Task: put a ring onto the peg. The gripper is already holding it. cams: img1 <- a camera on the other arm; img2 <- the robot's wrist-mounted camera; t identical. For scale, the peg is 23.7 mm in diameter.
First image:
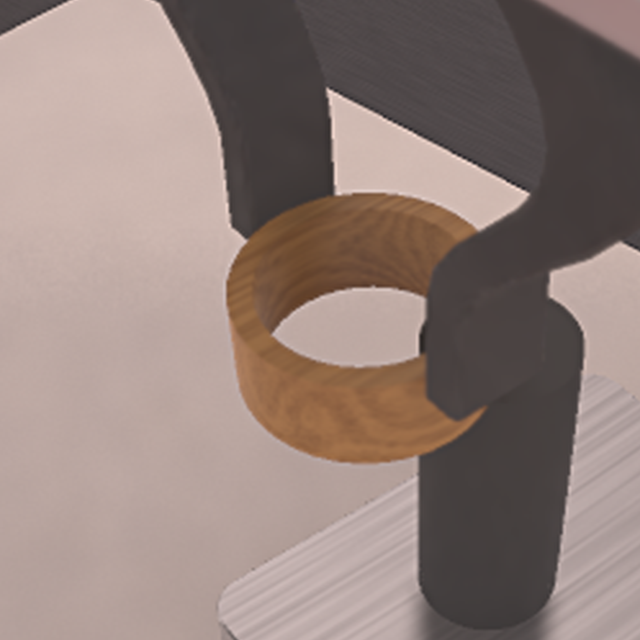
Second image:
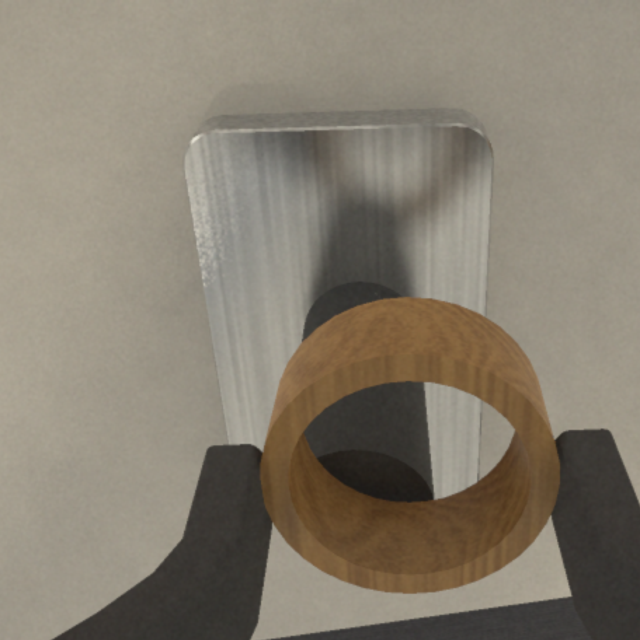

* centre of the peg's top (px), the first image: (501, 341)
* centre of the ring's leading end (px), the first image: (368, 361)
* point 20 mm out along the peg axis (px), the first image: (507, 233)
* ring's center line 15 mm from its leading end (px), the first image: (364, 284)
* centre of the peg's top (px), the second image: (356, 513)
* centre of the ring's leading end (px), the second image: (408, 418)
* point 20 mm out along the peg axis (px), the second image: (354, 613)
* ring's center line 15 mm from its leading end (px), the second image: (409, 484)
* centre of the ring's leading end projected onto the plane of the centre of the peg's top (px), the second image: (408, 414)
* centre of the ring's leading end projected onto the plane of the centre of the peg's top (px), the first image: (368, 366)
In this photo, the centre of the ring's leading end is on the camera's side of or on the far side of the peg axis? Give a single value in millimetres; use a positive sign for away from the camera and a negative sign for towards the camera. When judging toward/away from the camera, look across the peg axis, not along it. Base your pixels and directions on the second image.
-17.8
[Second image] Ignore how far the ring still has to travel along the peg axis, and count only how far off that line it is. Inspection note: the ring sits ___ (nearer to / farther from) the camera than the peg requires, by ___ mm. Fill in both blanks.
Nearer to, 17.8 mm
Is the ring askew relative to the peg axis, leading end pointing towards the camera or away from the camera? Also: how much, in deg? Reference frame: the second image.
away, 1.5 deg
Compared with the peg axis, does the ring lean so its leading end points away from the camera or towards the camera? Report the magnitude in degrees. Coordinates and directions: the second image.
away, 1.5 deg
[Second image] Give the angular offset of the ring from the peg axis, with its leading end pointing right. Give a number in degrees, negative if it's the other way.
1.6
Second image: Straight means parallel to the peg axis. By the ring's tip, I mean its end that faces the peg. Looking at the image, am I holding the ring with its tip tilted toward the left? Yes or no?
No
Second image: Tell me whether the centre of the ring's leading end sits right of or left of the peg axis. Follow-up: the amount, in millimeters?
right, 7.6 mm
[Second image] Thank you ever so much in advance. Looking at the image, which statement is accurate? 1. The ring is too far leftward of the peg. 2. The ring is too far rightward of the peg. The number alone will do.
2
